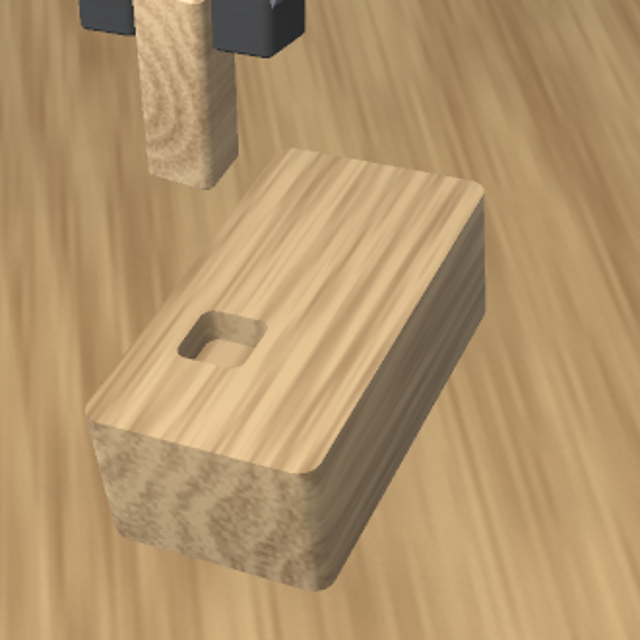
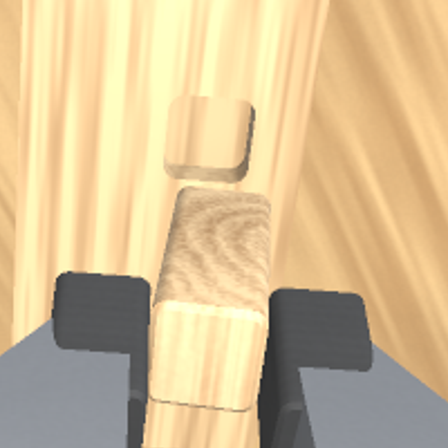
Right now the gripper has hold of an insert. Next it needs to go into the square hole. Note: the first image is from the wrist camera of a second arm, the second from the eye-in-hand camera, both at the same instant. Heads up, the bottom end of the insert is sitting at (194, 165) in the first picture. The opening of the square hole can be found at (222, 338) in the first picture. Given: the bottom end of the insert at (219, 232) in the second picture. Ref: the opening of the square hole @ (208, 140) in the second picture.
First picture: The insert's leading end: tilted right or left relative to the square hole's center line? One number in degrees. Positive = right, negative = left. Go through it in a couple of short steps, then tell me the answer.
Leading end at (194, 165)
20 mm back along its center line: (186, 55)
If it were straight, that would be at (175, 52)
The difference has a component of 11.2 px right
At about 6.76 px/mm, that's 11.2 / 6.76 = 1.7 mm
Its tail end leans asin(1.7 / 20) = 5° that way, so its leading end points left
Answer: -5

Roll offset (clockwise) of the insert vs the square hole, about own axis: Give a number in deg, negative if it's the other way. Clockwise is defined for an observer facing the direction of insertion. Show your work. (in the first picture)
Across its leading end, its midline runs from (165, 157) to (222, 173)
Matched to the square hole, that would run from (165, 157) to (222, 173)
So it's rolled about 0°
Answer: 0

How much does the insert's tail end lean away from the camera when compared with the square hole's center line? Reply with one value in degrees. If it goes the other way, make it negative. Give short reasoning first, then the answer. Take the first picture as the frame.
Leading end at (194, 165)
20 mm back along its center line: (186, 55)
If it were straight, that would be at (175, 52)
The difference has a component of 3.8 px toward the camera
At about 3.56 px/mm, that's 3.8 / 3.56 = 1.1 mm
Its tail end leans asin(1.1 / 20) = 3° that way, so its leading end points away from the camera
Answer: -3
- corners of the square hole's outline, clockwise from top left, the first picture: (206, 308), (272, 323), (239, 370), (172, 354)
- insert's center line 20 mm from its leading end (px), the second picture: (211, 301)
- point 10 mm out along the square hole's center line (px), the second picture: (211, 162)
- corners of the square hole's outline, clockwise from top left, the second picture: (170, 93), (257, 100), (246, 184), (161, 177)
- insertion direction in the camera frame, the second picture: [0.03, -0.51, 0.86]
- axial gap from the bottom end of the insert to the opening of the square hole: 36.1 mm
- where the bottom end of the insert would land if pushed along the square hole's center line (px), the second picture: (206, 139)
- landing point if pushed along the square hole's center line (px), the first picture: (223, 339)

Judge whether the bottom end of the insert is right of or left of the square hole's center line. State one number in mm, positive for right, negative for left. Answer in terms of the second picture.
-0.3
